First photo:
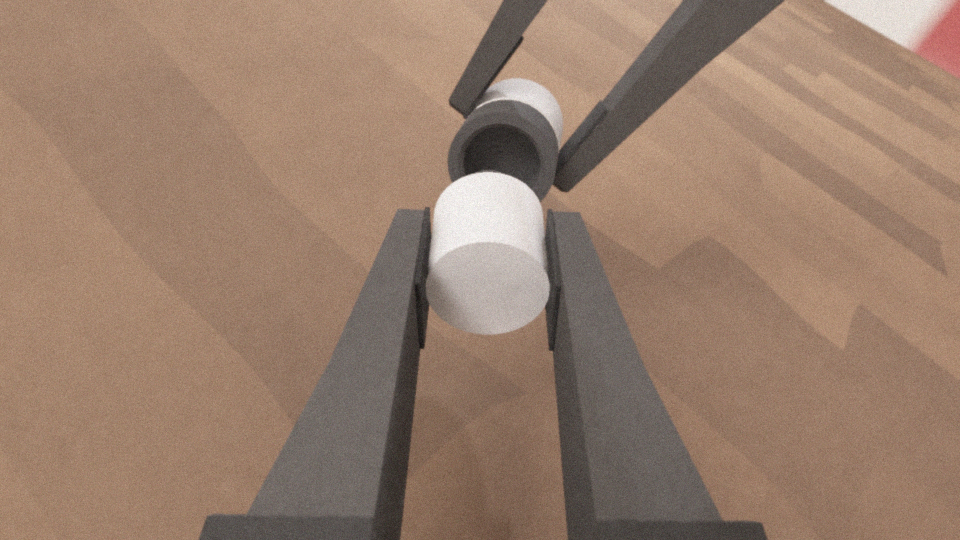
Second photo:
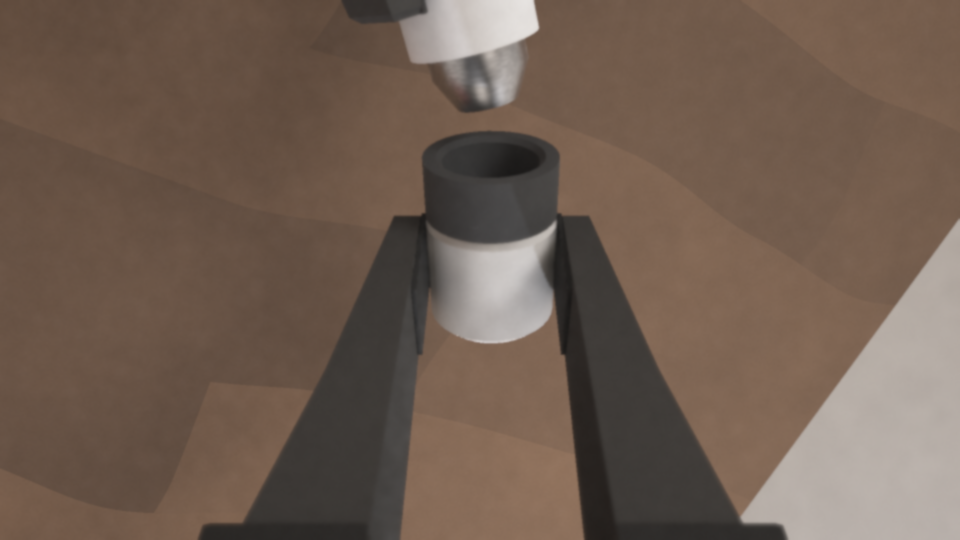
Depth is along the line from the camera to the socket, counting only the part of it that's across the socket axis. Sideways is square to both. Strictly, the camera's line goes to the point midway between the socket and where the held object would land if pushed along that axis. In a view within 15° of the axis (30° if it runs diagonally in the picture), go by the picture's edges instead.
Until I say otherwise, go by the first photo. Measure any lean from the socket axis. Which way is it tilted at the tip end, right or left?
left

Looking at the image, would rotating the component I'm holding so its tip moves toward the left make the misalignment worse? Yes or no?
Yes

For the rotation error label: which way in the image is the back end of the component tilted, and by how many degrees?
Right, 11°

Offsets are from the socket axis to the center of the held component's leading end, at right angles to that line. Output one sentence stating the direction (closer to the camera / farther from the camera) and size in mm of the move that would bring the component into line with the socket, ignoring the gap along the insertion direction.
Move it 3.0 mm closer to the camera.

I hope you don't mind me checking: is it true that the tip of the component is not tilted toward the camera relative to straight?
No

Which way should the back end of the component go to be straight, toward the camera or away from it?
Toward the camera, by 8°.

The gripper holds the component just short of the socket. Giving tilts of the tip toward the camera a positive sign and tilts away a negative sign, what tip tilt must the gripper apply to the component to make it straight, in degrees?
-8°
